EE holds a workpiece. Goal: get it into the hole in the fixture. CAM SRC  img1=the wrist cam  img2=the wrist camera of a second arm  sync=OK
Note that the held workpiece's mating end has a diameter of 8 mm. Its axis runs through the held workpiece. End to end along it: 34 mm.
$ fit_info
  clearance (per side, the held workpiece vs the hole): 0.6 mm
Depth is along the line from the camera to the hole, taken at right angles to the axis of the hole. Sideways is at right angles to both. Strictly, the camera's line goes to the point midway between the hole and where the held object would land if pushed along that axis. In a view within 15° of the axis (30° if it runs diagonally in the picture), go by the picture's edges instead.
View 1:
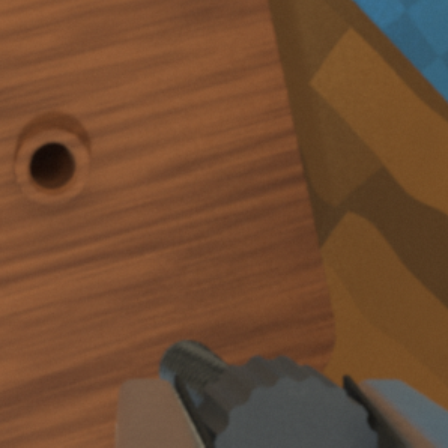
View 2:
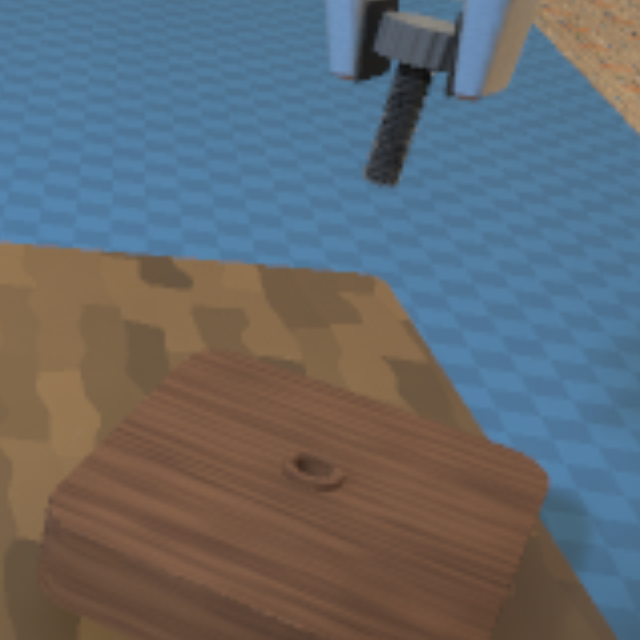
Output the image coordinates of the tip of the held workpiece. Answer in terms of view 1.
(186, 369)
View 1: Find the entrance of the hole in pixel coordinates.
(53, 167)
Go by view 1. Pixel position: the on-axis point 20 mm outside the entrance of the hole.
(80, 197)
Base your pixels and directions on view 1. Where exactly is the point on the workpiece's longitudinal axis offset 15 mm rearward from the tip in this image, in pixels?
(229, 409)
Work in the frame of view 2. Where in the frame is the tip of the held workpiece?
(379, 181)
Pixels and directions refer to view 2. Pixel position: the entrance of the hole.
(314, 465)
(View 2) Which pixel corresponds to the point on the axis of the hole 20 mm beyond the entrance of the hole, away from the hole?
(334, 394)
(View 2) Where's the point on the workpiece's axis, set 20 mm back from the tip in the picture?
(409, 89)
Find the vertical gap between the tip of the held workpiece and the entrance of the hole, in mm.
75.5
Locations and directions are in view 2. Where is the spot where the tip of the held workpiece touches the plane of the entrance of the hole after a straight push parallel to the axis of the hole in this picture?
(298, 473)
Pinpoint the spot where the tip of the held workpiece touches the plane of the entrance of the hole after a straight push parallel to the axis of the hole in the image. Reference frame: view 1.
(50, 201)
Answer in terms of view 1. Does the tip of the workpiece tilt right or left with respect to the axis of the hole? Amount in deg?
0°
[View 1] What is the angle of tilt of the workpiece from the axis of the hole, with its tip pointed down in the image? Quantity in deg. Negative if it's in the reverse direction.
6
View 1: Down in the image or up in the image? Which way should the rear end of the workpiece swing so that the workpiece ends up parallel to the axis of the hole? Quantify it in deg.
6° down
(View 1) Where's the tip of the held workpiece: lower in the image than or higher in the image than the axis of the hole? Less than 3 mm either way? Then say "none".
lower
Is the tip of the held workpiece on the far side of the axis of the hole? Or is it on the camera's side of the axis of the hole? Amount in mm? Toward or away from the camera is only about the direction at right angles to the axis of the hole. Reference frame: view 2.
5.8 mm to the camera's side
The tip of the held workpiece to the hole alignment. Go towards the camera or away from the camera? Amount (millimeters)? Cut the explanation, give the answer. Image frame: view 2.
5.8 mm away
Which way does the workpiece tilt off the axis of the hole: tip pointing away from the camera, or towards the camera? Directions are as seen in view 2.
towards
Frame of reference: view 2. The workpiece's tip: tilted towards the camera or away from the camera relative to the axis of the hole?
towards
